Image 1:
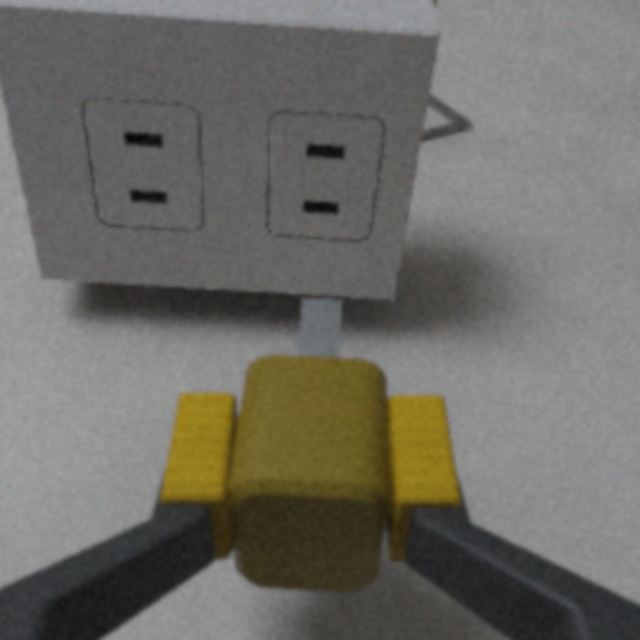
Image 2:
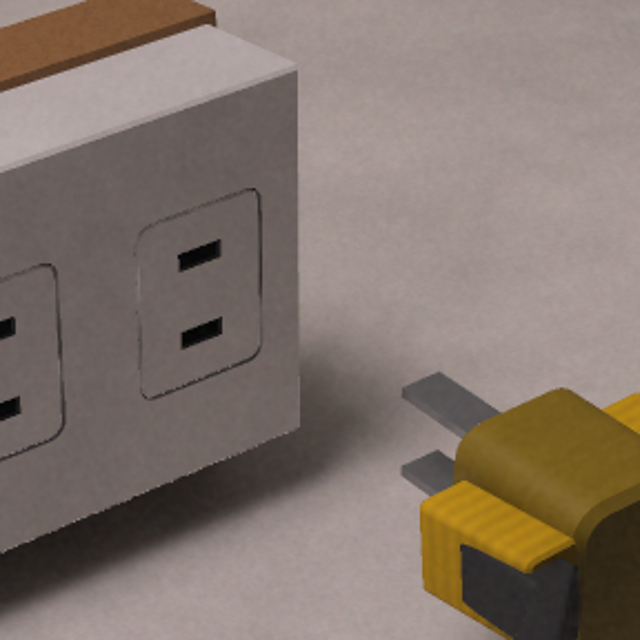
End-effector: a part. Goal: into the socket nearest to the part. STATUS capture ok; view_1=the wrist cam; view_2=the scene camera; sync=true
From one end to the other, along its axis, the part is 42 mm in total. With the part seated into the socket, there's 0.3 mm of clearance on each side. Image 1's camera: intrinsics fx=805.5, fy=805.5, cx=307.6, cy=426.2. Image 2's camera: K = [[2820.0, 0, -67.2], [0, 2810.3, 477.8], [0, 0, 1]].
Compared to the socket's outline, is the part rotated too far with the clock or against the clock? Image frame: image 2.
against
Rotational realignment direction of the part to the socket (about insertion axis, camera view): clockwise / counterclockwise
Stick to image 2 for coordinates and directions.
clockwise
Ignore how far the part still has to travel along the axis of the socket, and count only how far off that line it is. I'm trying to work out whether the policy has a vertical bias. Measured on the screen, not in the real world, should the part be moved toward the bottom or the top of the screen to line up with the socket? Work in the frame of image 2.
Top
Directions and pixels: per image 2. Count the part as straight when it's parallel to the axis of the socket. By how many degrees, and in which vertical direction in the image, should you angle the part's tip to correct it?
4° down
